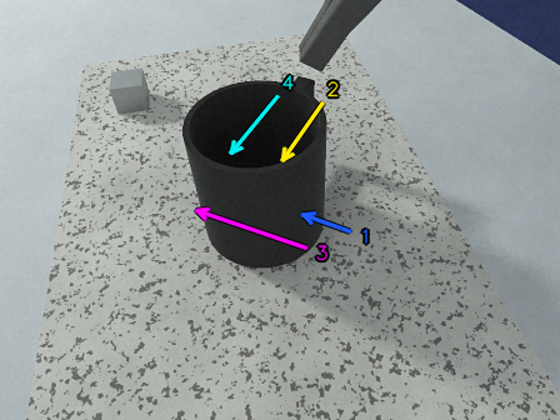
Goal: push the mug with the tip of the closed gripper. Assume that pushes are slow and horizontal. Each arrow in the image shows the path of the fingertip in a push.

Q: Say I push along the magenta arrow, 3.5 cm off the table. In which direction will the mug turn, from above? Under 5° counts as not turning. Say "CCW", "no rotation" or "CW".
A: CW
